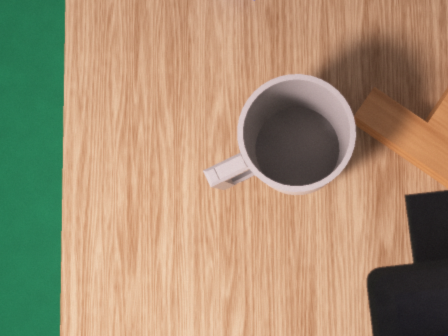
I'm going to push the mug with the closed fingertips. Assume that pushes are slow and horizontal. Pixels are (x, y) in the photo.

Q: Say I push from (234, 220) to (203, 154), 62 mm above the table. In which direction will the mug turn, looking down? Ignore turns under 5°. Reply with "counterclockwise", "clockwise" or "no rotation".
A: clockwise
